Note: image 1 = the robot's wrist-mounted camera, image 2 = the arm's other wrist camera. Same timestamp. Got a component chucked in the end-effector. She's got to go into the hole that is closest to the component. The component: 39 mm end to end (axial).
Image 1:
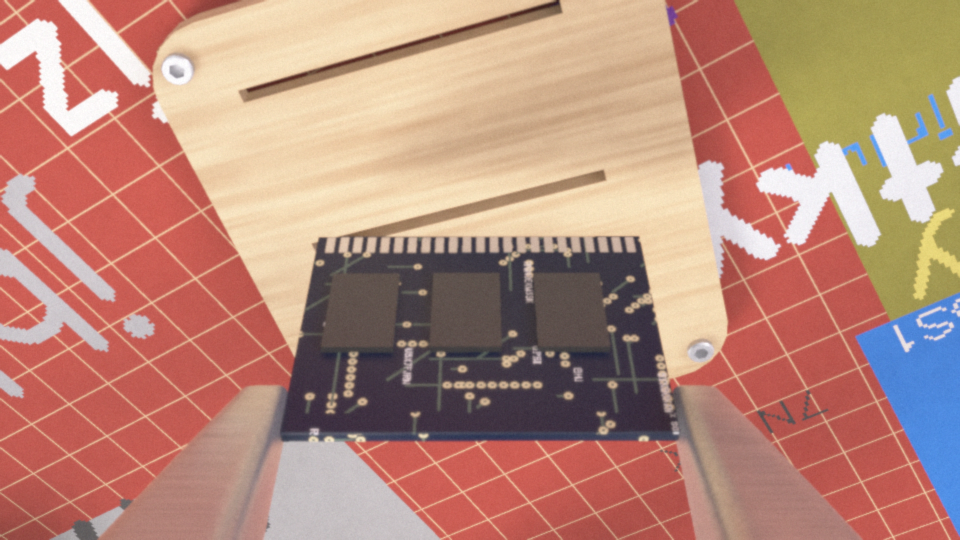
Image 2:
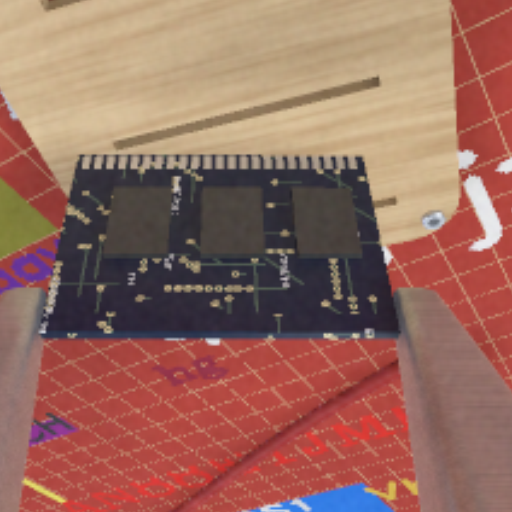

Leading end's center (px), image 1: [479, 239]
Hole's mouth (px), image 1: [455, 212]
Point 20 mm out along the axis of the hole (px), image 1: [453, 289]
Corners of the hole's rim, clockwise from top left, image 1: [311, 243], [603, 169], [606, 180], [316, 253]
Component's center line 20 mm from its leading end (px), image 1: [479, 330]
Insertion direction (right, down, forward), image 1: [0.00, -0.59, 0.81]
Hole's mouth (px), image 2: [241, 115]
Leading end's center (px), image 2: [220, 158]
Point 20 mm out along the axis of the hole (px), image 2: [243, 192]
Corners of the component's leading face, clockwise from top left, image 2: [81, 154], [359, 154], [358, 162], [82, 161]
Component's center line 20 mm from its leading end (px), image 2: [220, 239]
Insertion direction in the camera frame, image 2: [0.00, -0.78, 0.63]
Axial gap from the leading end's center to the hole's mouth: 10 mm
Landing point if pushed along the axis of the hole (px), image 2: [220, 122]
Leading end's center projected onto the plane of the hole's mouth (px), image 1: [479, 204]
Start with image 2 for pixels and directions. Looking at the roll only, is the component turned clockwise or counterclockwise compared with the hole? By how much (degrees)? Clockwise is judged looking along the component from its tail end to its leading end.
Clockwise, 17°
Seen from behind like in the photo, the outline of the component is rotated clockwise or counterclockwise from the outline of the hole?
clockwise
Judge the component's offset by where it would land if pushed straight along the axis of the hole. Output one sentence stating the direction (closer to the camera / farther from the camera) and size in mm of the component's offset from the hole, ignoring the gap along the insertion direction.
The component is 1 mm farther from the camera.
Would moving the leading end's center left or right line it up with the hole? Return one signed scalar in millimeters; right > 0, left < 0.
4
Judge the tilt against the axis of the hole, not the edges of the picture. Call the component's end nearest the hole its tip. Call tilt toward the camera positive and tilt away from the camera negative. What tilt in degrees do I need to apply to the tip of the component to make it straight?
+3°
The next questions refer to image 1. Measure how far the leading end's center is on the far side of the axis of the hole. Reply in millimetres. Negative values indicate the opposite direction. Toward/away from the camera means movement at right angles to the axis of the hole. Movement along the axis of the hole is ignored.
-2
